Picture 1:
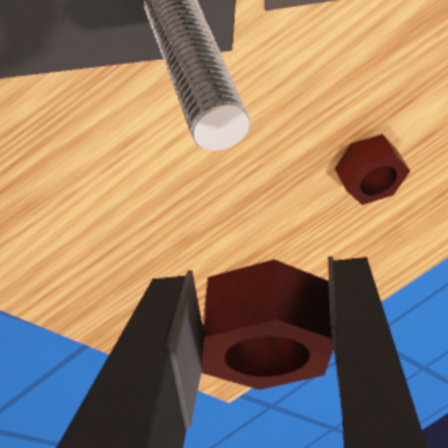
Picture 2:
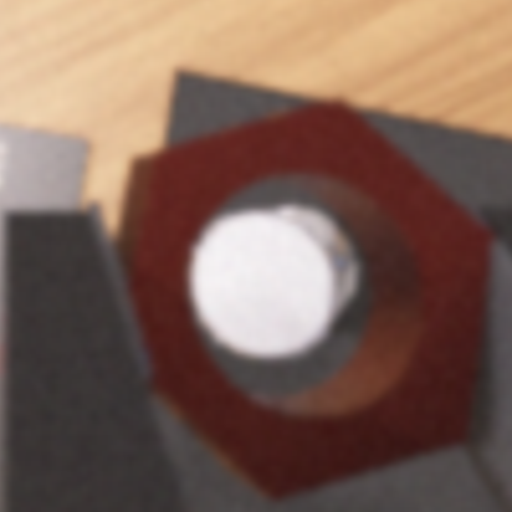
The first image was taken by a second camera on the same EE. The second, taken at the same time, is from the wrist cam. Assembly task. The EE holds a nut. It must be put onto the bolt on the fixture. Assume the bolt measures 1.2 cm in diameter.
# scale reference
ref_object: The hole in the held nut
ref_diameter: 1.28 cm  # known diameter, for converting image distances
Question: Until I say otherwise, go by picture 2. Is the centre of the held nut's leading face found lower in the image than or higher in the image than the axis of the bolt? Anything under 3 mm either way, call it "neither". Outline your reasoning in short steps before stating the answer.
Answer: Leading end at (265, 285), bolt at (262, 284)
Gap along the axis ≈ 37.1 mm
Pushed straight on, it lands at (303, 265)
Its miss has a component of 19.1 px toward the top of the picture
Scale that way ≈ 12.74 px/mm
Offset = 19.1 / 12.74 = 1.5 mm
So: neither
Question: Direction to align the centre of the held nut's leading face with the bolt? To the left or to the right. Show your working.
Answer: Leading end at (265, 285), bolt at (262, 284)
Gap along the axis ≈ 37.1 mm
Pushed straight on, it lands at (303, 265)
Its miss has a component of 41.9 px to the right
Scale that way ≈ 12.53 px/mm
Offset = 41.9 / 12.53 = 3.3 mm
So: left
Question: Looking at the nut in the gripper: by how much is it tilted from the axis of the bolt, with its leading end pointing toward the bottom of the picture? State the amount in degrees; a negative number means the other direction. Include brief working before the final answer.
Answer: Leading end at (265, 285)
10 mm back along its center line: (306, 292)
If it were straight, that would be at (250, 293)
The difference has a component of 1.6 px toward the top of the picture
At about 18.86 px/mm, that's 1.6 / 18.86 = 0.1 mm
Its tail end leans asin(0.1 / 10) = 1° that way, so its leading end points toward the bottom of the picture
So: 1
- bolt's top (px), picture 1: (221, 129)
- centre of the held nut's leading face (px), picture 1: (266, 297)
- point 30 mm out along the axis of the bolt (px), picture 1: (270, 249)
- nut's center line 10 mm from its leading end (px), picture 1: (267, 356)
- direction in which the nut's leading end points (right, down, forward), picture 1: [-0.05, -0.71, 0.70]
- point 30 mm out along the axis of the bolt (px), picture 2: (224, 304)
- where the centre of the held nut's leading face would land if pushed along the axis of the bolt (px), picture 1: (206, 140)
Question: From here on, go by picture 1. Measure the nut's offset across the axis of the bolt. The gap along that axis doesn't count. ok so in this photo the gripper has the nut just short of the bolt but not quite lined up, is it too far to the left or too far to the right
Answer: too far to the left
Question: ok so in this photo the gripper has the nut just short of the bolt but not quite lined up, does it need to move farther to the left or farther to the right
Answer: farther to the right
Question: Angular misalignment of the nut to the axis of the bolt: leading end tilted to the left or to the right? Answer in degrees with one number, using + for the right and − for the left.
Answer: 17
